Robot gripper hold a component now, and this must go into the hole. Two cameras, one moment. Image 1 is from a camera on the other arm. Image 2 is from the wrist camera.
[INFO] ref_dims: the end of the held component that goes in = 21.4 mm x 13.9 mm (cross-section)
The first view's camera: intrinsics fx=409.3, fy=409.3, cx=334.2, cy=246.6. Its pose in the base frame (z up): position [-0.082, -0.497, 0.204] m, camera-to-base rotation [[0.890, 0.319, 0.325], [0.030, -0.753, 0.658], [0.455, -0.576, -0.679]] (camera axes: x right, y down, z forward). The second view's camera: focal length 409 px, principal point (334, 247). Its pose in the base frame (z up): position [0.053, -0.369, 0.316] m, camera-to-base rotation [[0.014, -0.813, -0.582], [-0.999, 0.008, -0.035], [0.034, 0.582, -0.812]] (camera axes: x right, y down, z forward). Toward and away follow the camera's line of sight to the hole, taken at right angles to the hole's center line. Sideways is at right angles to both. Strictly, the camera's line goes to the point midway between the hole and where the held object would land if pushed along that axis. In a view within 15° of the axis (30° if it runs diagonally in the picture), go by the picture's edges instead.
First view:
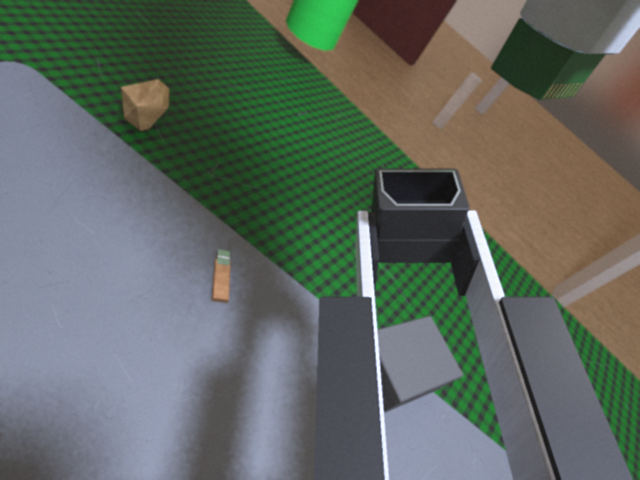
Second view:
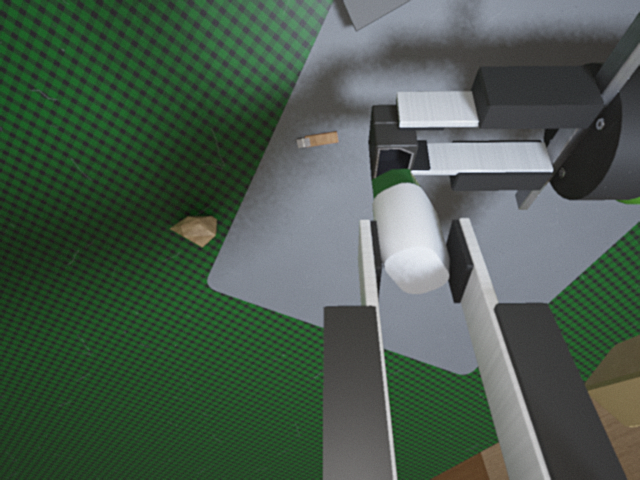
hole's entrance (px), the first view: (420, 187)
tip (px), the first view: (535, 83)
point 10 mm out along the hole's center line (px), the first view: (425, 160)
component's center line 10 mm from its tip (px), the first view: (562, 42)
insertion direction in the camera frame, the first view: [0.00, 0.66, 0.75]
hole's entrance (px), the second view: (393, 165)
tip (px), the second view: (401, 190)
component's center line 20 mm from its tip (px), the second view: (408, 228)
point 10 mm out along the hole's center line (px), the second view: (395, 183)
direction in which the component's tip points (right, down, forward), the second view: [-0.01, -0.73, 0.69]
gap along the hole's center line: 31.0 mm
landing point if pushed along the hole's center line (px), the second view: (393, 127)
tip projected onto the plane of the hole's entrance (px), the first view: (497, 181)
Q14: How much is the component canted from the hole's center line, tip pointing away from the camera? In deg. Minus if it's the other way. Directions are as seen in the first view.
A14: -6
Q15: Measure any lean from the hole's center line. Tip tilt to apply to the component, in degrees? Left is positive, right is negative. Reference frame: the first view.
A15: -15°
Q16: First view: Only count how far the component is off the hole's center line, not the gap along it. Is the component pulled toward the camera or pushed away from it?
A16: pushed
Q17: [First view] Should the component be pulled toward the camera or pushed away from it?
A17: pulled
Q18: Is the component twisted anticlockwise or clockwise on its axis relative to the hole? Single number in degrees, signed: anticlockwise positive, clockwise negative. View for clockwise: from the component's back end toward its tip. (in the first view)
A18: 32
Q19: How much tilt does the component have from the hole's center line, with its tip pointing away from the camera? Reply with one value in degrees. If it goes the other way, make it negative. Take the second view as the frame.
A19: 16
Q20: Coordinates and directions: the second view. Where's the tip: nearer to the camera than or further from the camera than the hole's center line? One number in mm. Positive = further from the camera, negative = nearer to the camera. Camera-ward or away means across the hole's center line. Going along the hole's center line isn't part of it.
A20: -24.1
